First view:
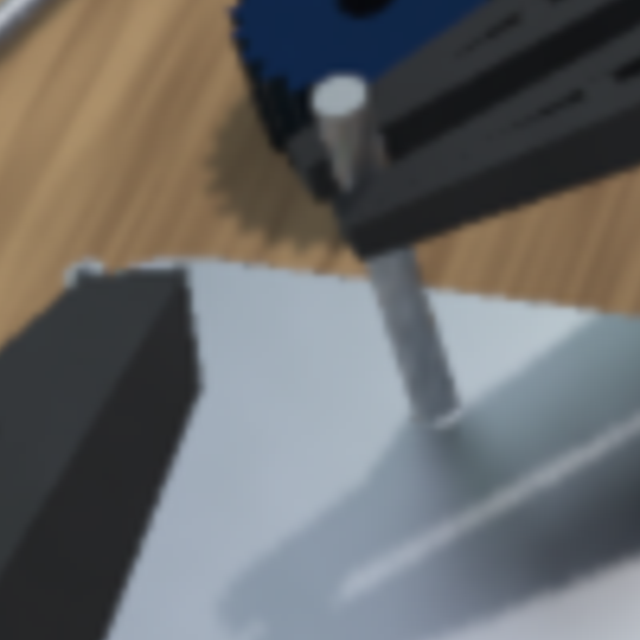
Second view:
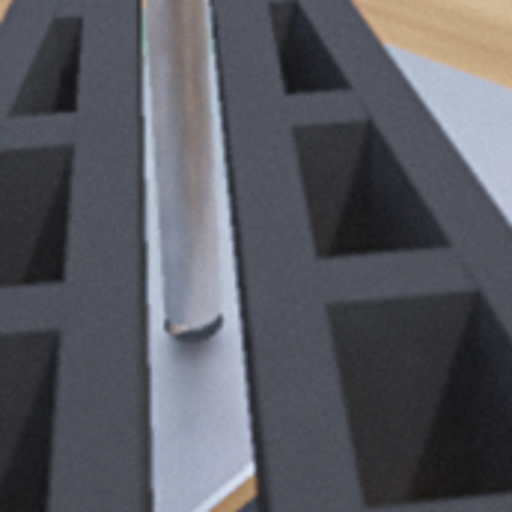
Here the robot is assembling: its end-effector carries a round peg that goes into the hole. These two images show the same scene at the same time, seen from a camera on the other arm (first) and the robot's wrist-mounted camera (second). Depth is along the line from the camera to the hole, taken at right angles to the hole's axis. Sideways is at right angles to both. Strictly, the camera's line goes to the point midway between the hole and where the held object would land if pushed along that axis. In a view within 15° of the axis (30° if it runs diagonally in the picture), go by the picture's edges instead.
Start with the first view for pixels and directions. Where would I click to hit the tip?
(434, 401)
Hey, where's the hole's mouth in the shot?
(436, 410)
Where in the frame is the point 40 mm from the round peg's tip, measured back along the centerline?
(355, 146)
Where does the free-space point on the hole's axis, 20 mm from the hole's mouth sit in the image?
(399, 289)
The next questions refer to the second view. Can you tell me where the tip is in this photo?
(193, 308)
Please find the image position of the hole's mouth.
(193, 322)
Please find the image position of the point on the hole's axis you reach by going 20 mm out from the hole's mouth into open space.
(181, 108)
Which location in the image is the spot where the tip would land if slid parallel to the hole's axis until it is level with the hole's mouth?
(193, 322)
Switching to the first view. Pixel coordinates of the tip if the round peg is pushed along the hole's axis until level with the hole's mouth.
(437, 409)
